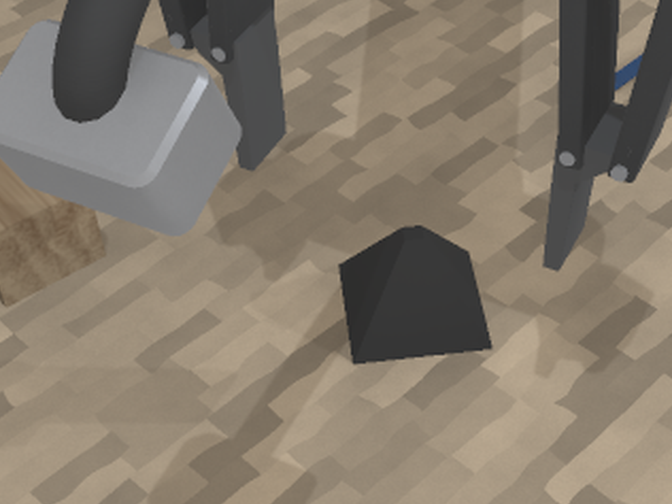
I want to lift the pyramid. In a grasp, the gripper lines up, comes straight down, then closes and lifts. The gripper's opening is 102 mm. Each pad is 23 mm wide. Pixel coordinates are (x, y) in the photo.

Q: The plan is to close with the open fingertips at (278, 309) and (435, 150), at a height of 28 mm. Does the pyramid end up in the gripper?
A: No.
